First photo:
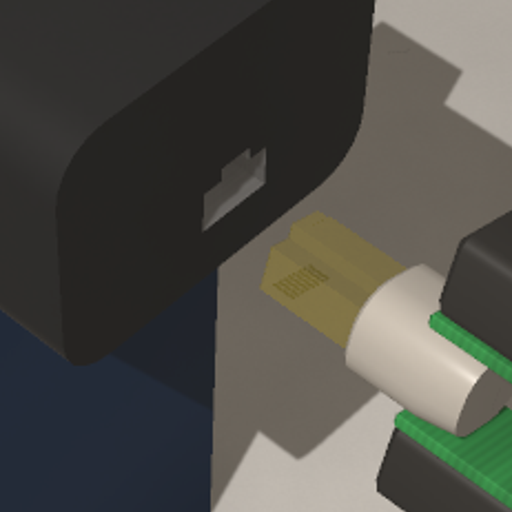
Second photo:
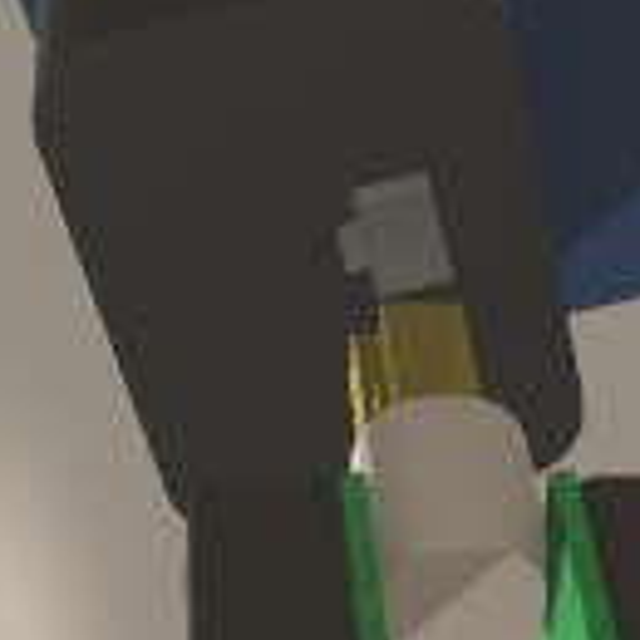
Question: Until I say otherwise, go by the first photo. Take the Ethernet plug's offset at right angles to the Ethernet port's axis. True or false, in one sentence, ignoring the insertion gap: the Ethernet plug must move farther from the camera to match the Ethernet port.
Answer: True, it must move farther from the camera.

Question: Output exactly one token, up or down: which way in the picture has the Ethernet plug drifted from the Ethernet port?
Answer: down

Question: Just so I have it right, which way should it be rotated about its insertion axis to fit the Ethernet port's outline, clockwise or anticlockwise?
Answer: Anticlockwise
